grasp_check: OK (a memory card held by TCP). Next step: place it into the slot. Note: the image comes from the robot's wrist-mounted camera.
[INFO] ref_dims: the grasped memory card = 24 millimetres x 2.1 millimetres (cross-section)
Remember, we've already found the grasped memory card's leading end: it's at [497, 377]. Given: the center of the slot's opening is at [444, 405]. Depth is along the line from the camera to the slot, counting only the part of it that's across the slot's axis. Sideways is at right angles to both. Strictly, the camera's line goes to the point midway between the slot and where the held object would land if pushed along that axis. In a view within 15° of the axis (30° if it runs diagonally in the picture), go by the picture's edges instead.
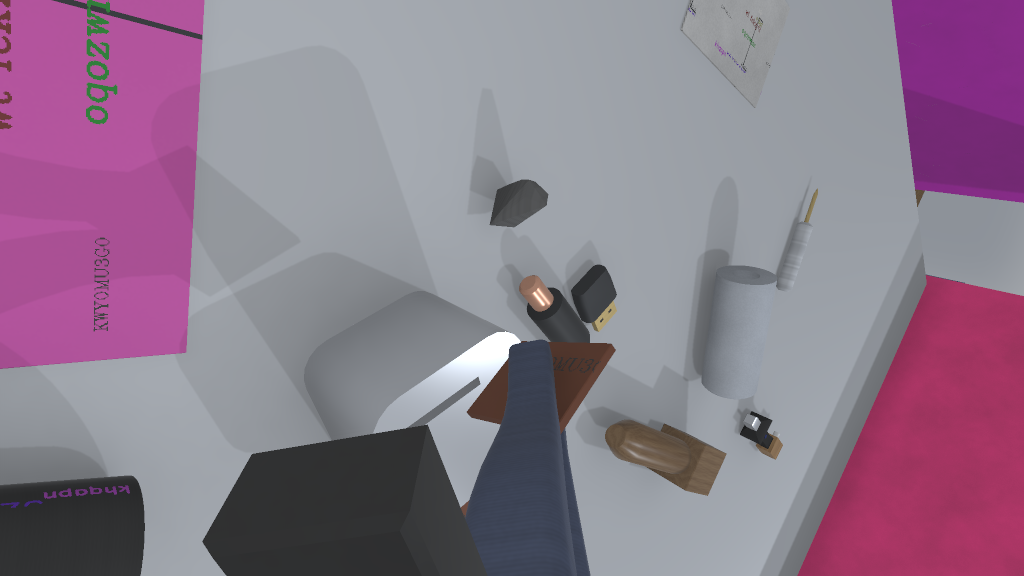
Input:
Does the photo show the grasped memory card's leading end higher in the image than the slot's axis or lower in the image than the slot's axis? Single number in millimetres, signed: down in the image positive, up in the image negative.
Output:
-13
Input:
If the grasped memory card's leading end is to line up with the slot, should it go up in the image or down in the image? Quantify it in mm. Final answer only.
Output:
down, 13 mm
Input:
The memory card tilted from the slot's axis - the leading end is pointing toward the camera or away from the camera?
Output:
away
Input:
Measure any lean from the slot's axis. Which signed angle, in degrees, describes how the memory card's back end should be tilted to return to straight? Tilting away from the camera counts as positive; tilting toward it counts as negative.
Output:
+16°
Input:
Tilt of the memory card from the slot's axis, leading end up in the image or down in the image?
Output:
down
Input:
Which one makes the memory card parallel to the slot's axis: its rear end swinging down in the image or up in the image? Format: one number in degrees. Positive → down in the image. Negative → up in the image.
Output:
13
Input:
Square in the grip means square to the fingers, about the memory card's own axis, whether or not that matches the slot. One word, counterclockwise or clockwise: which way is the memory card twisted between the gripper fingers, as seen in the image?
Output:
counterclockwise
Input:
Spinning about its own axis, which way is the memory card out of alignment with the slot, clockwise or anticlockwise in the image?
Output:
It's out anticlockwise.
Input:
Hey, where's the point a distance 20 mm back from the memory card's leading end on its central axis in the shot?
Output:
[548, 384]
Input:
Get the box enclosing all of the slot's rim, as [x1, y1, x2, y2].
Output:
[404, 376, 480, 437]
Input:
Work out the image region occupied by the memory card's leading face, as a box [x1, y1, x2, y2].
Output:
[465, 341, 525, 417]
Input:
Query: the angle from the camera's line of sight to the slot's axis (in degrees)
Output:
46°
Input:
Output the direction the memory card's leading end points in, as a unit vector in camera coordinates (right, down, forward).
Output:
[-0.61, 0.06, 0.79]
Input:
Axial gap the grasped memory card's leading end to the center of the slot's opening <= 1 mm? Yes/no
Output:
no
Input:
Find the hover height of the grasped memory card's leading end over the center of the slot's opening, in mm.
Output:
12 mm
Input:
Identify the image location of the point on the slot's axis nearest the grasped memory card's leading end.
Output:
[471, 425]
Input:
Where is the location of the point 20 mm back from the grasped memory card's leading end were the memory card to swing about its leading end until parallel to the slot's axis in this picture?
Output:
[553, 411]
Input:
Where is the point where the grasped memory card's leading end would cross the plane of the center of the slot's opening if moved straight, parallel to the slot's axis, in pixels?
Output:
[469, 361]
